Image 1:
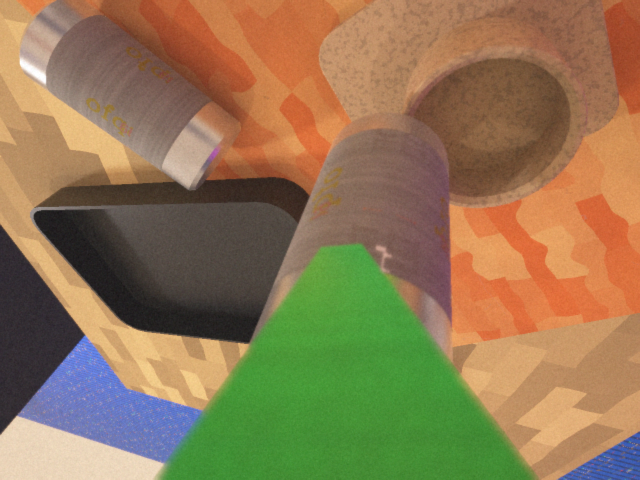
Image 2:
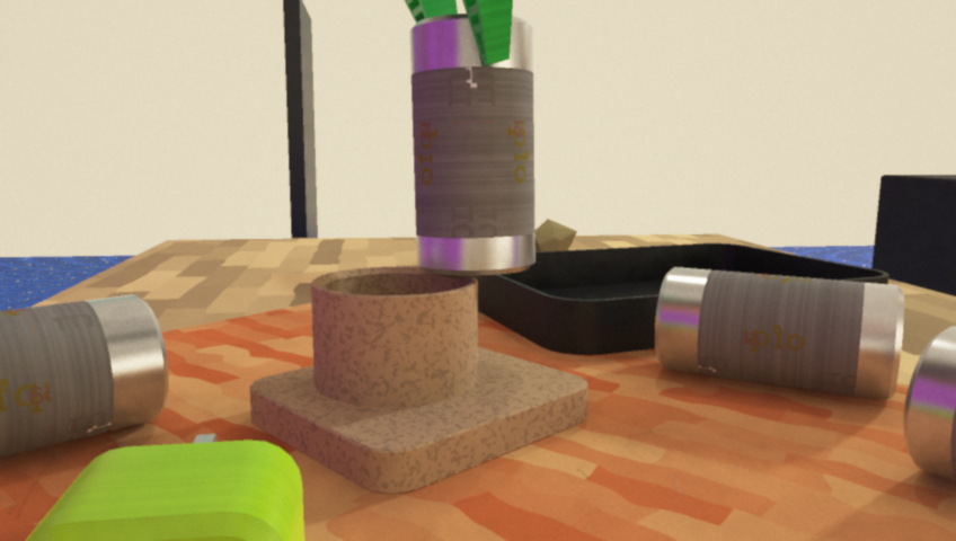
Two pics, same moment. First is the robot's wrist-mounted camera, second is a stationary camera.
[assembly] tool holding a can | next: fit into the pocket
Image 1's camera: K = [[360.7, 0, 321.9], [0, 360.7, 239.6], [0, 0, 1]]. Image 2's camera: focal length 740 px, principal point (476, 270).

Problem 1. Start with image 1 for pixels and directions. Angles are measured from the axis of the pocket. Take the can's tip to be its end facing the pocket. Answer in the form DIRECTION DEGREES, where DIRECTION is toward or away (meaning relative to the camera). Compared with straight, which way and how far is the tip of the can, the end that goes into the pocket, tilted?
toward 3

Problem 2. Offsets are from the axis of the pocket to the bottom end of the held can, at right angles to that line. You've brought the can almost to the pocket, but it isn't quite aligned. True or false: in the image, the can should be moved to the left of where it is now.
False

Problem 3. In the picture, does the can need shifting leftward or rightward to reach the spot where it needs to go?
It needs shifting rightward.

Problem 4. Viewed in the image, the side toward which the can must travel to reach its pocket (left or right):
Right

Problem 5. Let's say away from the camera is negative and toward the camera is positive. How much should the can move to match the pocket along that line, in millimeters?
+9.4 mm

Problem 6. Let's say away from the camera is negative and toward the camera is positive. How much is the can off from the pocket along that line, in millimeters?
-9.4 mm

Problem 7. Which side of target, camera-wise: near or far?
Far.
